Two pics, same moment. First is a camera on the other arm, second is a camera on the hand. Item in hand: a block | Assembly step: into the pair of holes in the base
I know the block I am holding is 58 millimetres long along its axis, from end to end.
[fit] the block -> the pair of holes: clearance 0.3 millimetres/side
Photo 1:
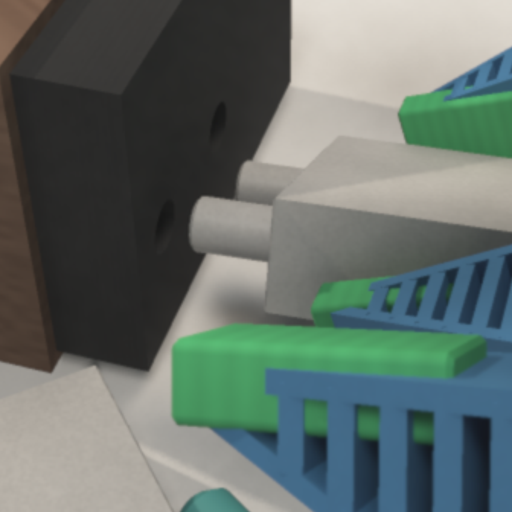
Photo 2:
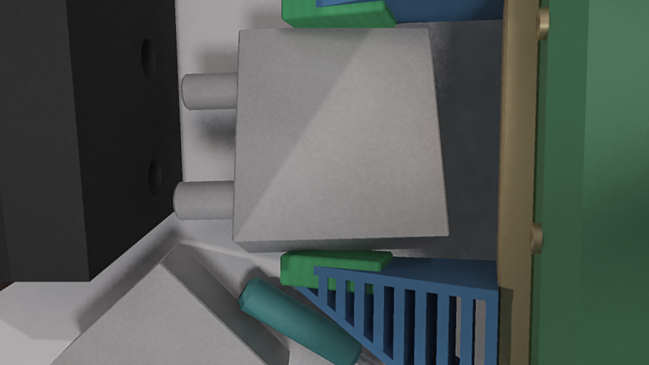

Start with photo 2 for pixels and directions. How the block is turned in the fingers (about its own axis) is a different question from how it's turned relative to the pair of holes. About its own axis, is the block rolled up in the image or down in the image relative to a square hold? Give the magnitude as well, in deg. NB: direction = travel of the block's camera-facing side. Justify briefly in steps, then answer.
Across its leading end, its midline runs from [177, 219] to [186, 76]
Square in the fingers, that would run from [185, 220] to [179, 68]
So it's rolled about 19° up in the image
Answer: Up, 19°
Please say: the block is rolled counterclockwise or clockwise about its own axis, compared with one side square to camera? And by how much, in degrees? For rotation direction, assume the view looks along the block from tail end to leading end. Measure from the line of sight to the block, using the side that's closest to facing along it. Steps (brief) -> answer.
Across its leading end, its midline runs from [177, 219] to [186, 76]
Square to the camera, that would run from [186, 219] to [178, 67]
So it's rolled about 21° clockwise
Answer: Clockwise, 21°
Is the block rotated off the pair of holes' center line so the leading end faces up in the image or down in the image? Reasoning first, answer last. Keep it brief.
Leading end at [182, 144]
50 mm back along its center line: [395, 138]
If it were straight, that would be at [393, 147]
The difference has a component of 8.7 px up in the image
At about 4.25 px/mm, that's 8.7 / 4.25 = 2.0 mm
Its tail end leans asin(2.0 / 50) = 2° that way, so its leading end points down in the image
Answer: Down
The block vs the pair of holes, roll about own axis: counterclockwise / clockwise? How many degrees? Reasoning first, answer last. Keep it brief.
Across its leading end, its midline runs from [177, 219] to [186, 76]
Matched to the pair of holes, that would run from [188, 218] to [175, 66]
So it's rolled about 27° clockwise
Answer: Clockwise, 27°
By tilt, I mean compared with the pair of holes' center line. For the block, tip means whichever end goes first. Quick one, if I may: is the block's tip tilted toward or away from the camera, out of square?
Away
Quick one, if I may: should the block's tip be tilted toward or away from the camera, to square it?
Toward
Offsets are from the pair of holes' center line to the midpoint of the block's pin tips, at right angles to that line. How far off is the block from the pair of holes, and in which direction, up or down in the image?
5.7 mm down
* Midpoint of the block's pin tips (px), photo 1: [220, 203]
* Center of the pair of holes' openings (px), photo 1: [192, 174]
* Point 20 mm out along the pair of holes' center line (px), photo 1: [305, 196]
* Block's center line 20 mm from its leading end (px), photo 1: [337, 219]
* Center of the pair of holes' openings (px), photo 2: [151, 120]
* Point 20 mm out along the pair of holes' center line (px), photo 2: [237, 120]
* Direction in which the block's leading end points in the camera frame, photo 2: [-1.00, 0.03, 0.02]
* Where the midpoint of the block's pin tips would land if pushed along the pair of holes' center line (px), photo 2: [153, 144]
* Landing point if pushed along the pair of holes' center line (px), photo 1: [181, 195]
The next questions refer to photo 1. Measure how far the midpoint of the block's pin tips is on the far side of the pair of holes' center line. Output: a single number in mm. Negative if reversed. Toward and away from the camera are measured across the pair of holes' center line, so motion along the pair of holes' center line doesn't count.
-4.3
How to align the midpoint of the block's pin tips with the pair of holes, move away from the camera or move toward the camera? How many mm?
Away, 4.3 mm
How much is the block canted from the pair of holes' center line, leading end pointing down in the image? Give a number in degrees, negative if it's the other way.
+3
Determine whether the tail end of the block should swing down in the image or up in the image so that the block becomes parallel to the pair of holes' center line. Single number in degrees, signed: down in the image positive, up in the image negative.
+3
